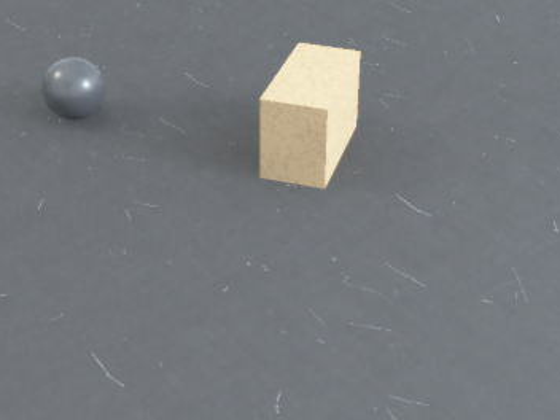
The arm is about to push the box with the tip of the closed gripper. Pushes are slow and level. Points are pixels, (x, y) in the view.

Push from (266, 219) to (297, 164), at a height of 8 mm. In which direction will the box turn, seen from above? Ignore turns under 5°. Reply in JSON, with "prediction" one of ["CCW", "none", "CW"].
{"prediction": "none"}
